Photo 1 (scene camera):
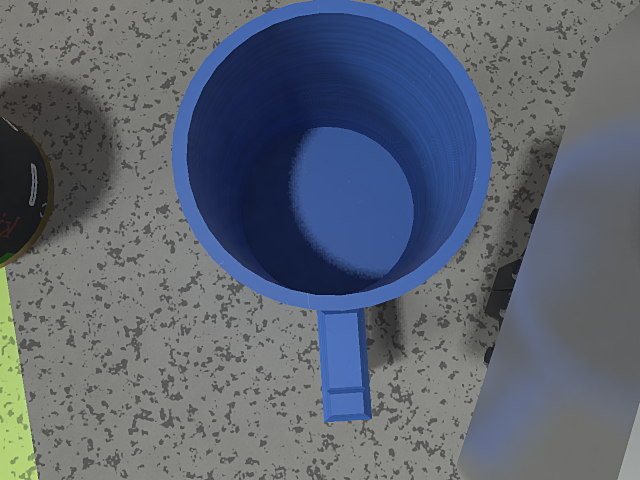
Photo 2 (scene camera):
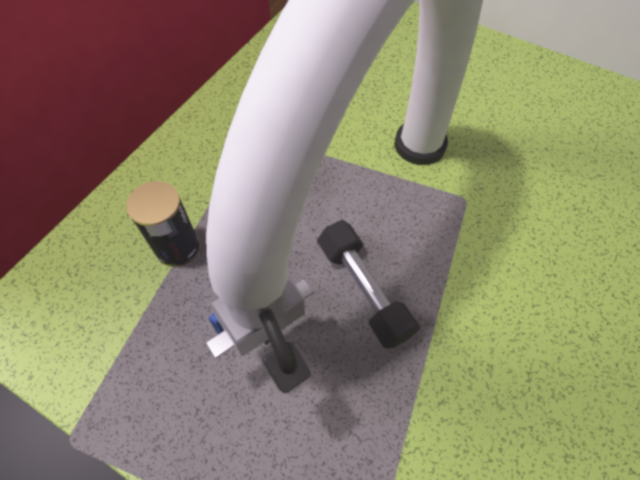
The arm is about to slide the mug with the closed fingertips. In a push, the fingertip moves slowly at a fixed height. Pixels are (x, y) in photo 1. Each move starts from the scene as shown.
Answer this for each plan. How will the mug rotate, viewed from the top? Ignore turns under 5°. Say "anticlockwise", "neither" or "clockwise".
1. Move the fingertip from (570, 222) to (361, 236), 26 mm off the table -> clockwise
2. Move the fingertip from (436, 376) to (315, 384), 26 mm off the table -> clockwise
